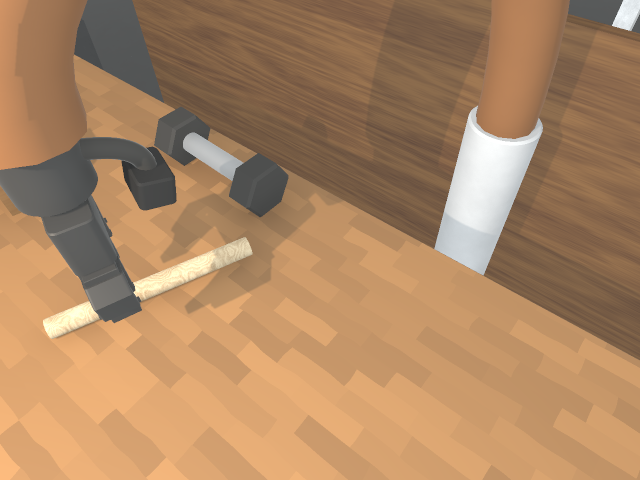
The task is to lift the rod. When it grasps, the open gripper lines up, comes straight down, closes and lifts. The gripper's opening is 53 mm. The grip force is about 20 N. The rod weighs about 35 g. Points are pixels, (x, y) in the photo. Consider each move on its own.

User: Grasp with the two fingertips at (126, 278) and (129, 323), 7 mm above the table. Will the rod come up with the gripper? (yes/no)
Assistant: yes

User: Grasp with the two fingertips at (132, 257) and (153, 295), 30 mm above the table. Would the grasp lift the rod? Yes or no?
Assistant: No

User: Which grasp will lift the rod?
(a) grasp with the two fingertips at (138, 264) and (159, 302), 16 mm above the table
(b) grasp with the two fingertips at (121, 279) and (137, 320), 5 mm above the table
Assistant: (b)

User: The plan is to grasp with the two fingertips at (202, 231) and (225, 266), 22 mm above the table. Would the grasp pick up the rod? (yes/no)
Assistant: no

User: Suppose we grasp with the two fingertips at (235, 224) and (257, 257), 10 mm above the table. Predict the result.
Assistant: A finger hits the dumbbell on the way in.
